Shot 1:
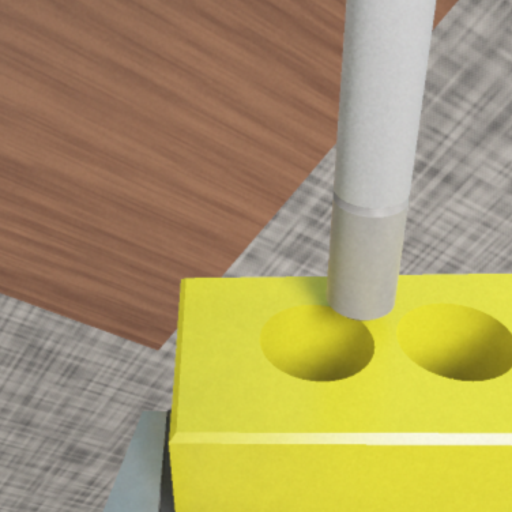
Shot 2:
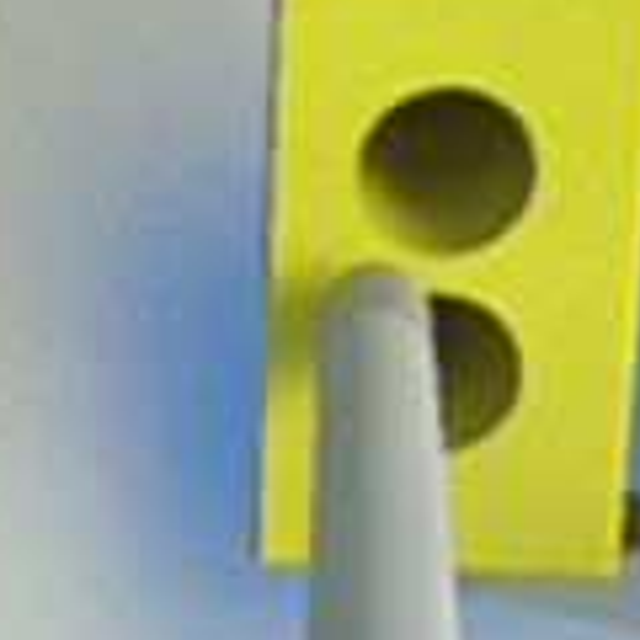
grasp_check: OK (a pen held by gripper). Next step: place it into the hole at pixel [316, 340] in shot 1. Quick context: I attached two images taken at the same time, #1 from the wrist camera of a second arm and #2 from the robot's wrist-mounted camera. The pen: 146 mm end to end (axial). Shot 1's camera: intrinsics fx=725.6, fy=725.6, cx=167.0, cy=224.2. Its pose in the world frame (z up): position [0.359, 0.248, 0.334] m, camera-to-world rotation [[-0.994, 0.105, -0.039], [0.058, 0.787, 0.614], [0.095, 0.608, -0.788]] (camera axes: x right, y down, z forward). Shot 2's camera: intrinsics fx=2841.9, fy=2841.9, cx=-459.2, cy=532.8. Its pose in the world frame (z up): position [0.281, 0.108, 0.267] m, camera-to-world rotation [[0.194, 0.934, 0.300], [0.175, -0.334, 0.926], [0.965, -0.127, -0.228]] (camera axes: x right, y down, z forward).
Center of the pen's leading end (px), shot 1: (359,305)
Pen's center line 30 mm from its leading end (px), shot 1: (387,34)
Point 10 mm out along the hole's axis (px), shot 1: (321,264)
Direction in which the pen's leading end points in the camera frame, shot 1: [0.06, 0.84, 0.54]
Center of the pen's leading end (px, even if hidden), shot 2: (372,307)
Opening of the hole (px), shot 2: (433,374)
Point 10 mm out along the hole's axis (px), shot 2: (437,418)
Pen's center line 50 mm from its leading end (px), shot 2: (378,564)
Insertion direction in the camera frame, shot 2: [0.26, -0.34, 0.90]
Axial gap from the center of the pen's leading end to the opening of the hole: 1.2 mm
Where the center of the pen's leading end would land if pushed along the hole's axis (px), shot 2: (372,303)
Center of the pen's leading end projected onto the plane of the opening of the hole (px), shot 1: (358,313)
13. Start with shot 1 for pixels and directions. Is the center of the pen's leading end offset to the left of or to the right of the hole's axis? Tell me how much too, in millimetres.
Right, 4.1 mm
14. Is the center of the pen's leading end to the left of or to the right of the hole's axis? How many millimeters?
Right, 4.1 mm
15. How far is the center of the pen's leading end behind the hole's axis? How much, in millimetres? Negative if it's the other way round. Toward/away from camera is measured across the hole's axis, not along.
5.1
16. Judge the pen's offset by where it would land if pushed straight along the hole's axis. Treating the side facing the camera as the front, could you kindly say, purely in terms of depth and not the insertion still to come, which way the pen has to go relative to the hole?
Toward the front
